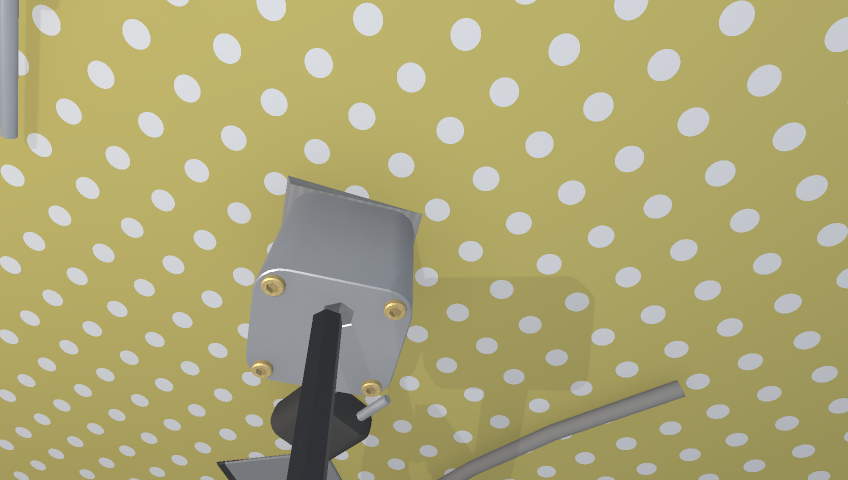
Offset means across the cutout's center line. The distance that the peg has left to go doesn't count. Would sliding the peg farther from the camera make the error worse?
No

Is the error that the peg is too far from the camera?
No

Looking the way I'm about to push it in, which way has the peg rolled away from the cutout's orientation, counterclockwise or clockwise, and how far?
Counterclockwise, 15°.

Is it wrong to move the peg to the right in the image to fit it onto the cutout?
No

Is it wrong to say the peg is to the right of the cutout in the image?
Yes

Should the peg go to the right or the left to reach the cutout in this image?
The right

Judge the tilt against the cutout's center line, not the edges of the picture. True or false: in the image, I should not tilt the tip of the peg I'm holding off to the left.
True

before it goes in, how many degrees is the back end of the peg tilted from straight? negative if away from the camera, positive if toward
-6°
